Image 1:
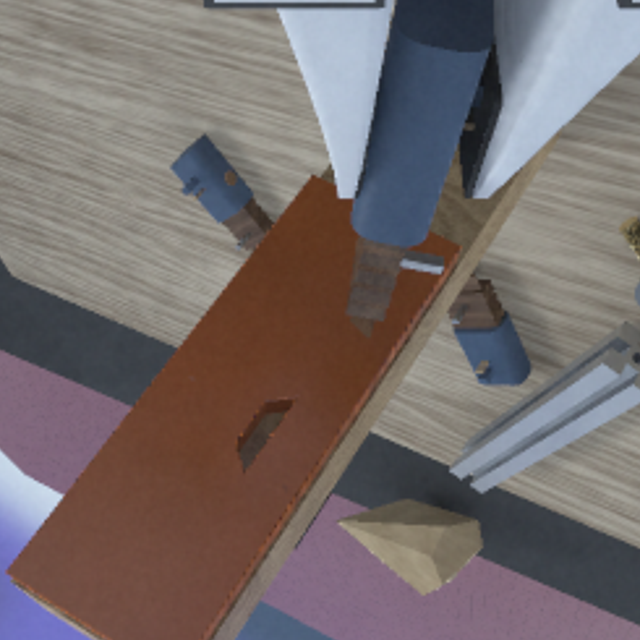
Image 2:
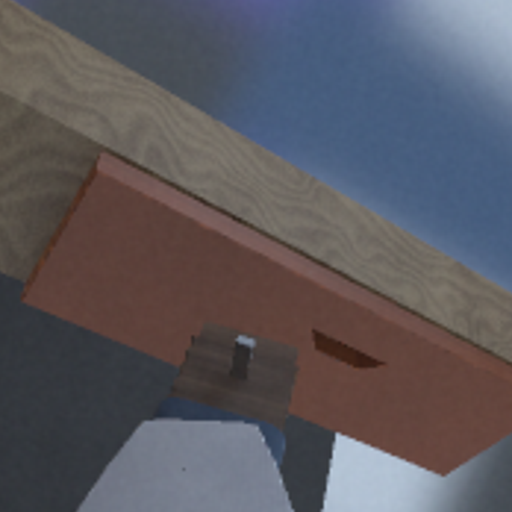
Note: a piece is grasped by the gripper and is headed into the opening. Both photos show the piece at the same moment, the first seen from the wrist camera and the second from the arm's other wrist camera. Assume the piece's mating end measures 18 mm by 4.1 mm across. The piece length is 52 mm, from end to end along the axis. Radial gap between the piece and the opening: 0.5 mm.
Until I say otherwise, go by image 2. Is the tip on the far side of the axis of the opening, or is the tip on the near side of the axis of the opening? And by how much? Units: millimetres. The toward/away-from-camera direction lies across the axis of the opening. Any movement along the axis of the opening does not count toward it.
19.9 mm to the near side

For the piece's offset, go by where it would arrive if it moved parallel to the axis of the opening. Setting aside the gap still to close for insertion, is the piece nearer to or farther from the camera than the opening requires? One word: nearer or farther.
nearer

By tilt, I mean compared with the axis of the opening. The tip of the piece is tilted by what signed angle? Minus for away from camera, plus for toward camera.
-6°

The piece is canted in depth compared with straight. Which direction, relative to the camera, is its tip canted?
Away from the camera

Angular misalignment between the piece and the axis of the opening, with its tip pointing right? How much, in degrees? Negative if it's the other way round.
+9

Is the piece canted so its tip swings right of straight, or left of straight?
Right

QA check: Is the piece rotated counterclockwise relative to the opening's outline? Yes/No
Yes

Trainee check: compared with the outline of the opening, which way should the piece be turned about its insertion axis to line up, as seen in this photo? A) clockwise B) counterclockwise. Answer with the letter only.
A
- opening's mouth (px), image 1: [261, 428]
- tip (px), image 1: [363, 304]
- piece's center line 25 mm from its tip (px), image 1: [395, 188]
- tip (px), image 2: [251, 341]
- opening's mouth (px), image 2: [343, 353]
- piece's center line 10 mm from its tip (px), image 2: [238, 379]
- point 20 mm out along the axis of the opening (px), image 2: [344, 429]
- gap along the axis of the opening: 15.1 mm
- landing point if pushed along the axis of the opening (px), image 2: [255, 284]
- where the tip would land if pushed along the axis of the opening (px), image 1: [354, 348]

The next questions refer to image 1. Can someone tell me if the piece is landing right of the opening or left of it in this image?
It's landing right of it.

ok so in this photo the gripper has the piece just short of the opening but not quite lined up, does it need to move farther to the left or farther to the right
farther to the left
